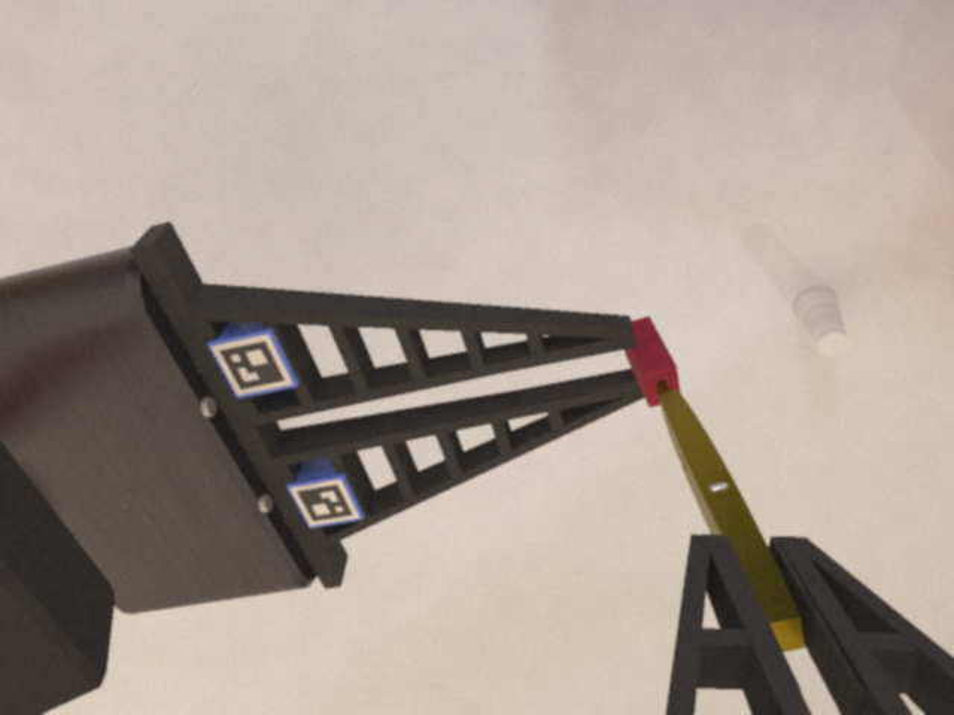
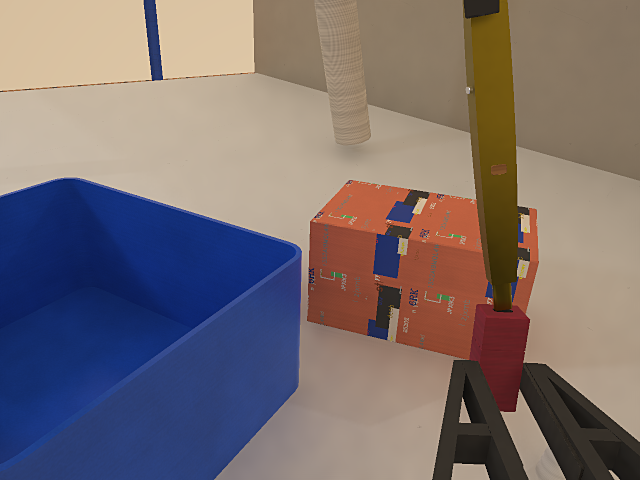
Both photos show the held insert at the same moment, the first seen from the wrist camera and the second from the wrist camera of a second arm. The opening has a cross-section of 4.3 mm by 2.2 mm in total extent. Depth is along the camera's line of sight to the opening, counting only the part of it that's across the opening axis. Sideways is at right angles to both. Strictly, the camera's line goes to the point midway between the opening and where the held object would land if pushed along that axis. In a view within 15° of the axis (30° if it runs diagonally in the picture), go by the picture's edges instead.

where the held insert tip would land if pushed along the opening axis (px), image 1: (663,388)
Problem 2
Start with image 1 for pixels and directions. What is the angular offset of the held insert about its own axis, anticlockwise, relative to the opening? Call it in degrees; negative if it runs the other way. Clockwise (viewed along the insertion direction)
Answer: 0
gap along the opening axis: 0.5 mm
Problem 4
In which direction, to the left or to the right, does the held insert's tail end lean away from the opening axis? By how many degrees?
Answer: 0°
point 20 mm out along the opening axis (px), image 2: (514,225)
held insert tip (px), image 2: (502,308)
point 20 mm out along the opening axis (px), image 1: (690,442)
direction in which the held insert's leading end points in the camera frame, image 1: [0.01, -0.39, 0.92]
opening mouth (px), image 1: (663,388)
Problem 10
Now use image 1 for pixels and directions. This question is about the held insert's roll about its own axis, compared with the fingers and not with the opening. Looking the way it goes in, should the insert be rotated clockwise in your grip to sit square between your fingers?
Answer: Yes
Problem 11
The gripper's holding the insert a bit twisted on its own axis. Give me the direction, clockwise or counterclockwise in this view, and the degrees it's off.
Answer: Counterclockwise, 17°
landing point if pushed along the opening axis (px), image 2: (502,310)
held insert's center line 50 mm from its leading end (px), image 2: (489,81)
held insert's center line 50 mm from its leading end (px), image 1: (723,510)
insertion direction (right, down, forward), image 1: [-0.09, -0.55, 0.83]
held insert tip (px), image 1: (663,389)
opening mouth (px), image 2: (502,310)
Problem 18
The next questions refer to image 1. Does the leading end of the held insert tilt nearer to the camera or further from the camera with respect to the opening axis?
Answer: further
